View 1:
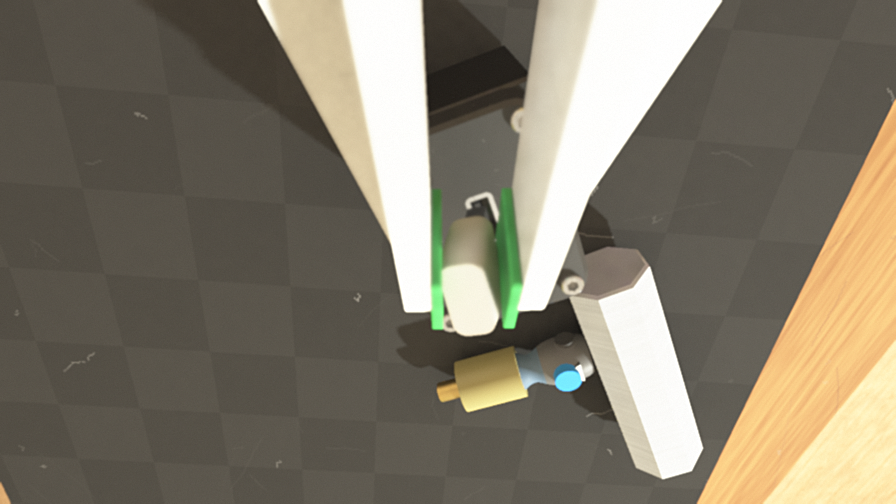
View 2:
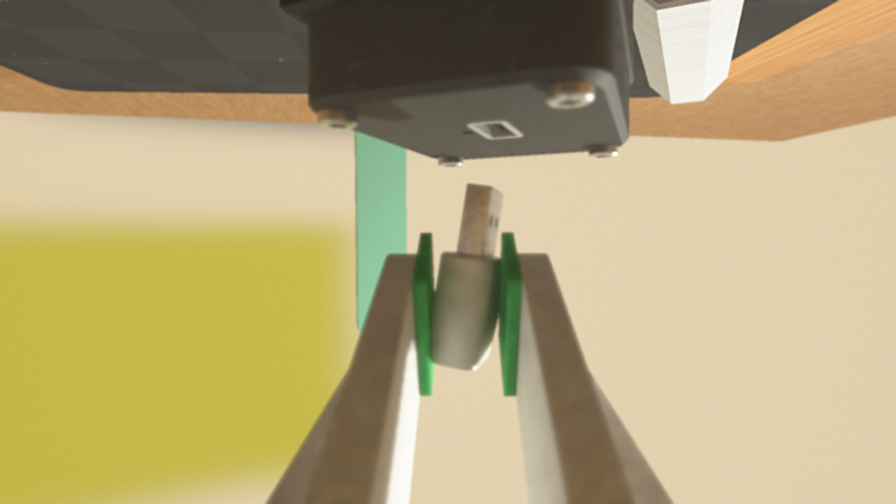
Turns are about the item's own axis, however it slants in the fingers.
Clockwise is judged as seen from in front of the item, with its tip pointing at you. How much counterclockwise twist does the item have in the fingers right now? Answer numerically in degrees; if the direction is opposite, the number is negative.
-14
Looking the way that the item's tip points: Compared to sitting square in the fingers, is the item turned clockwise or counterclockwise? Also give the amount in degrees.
Counterclockwise, 14 degrees
